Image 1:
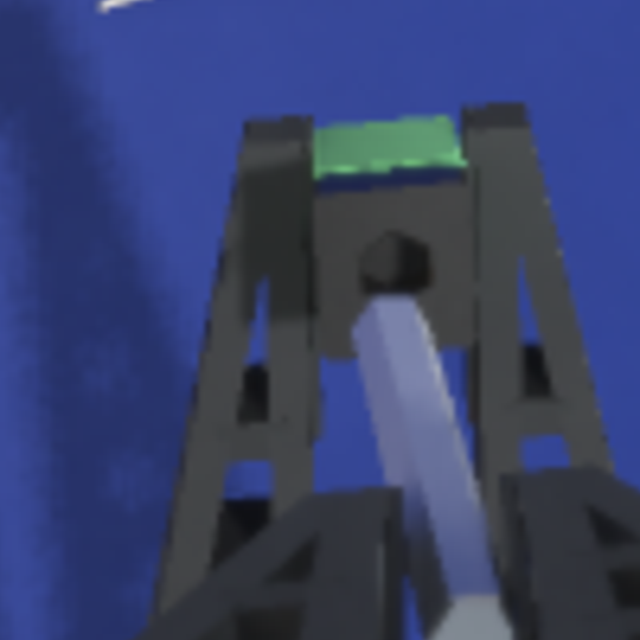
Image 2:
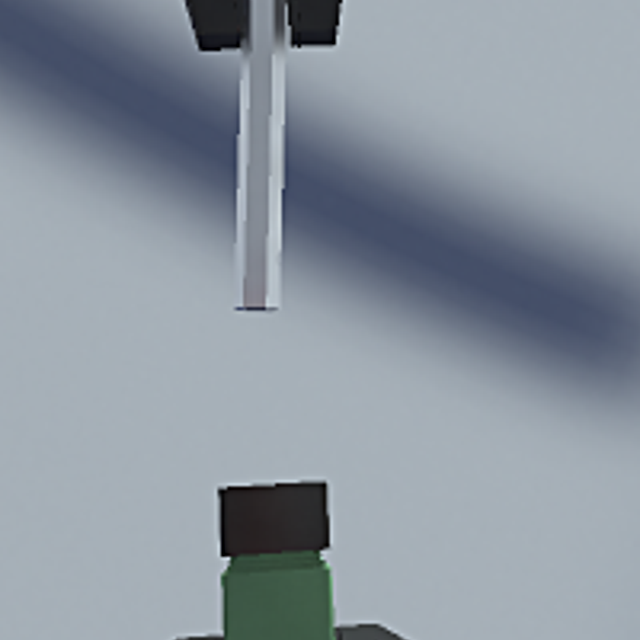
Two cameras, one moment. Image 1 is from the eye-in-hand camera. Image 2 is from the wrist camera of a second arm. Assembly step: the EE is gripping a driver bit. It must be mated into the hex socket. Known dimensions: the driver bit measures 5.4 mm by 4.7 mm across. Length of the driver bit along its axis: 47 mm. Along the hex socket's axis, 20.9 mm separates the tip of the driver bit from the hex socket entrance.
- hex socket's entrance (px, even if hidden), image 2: (271, 486)
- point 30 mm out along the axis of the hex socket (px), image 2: (260, 234)
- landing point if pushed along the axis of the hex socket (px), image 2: (264, 487)
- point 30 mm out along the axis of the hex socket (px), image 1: (406, 381)

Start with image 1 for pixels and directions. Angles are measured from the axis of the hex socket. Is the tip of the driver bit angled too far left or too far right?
Too far left

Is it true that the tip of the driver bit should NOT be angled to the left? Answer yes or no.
yes
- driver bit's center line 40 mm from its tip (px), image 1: (458, 583)
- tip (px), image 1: (390, 328)

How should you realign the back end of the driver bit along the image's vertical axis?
Tilt it up

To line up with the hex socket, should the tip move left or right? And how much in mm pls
right, 0.9 mm

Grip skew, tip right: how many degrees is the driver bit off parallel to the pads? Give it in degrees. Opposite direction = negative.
-5
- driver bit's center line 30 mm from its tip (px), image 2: (263, 66)
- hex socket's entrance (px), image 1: (395, 271)
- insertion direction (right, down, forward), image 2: [0.07, 0.97, -0.22]
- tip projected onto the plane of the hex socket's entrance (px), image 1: (384, 256)

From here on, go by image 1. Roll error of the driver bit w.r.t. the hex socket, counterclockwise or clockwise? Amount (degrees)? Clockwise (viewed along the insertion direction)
counterclockwise, 23 degrees
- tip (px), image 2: (256, 310)

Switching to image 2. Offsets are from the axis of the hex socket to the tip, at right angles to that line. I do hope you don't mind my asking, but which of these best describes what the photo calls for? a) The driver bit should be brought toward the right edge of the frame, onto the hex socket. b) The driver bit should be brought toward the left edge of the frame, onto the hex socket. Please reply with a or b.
a

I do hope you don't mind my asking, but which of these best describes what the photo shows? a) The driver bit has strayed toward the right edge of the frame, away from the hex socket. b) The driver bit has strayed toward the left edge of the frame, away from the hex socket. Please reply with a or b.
b
